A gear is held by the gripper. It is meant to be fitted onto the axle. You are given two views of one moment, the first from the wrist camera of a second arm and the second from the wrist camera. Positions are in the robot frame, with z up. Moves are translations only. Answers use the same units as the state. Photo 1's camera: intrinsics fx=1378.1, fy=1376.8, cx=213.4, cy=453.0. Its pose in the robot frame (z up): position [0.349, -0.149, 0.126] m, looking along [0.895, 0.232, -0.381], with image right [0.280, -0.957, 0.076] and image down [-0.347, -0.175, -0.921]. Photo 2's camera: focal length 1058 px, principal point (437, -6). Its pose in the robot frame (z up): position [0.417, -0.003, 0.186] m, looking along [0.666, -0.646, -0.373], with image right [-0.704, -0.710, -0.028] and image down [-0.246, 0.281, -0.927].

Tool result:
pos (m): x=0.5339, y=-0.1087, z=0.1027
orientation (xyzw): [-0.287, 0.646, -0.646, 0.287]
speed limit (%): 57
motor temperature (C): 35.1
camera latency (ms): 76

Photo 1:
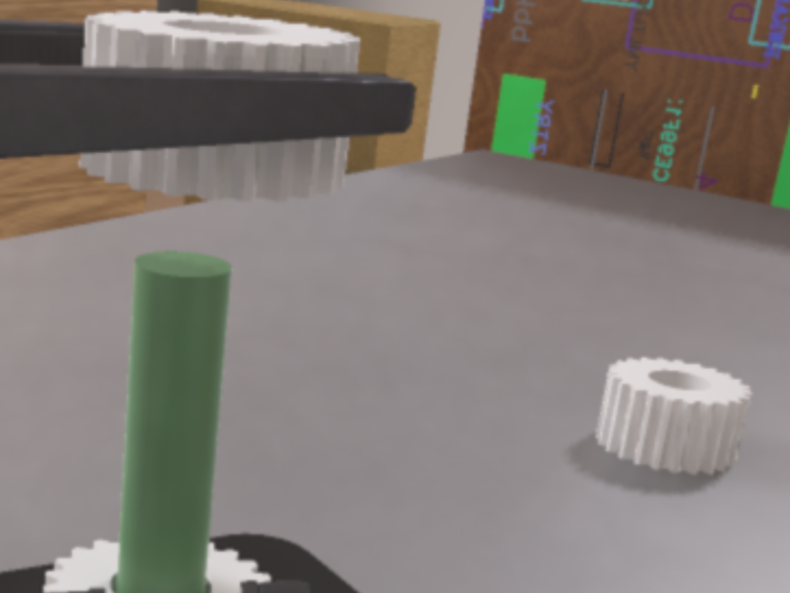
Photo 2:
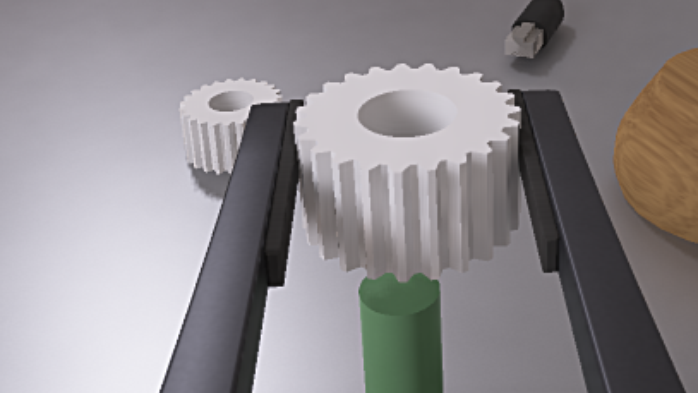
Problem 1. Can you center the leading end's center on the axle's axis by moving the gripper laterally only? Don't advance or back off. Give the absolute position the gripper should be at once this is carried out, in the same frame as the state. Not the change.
x=0.5341, y=-0.1055, z=0.1027
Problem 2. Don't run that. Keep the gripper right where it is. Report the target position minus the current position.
x=0.0000, y=0.0000, z=0.0000
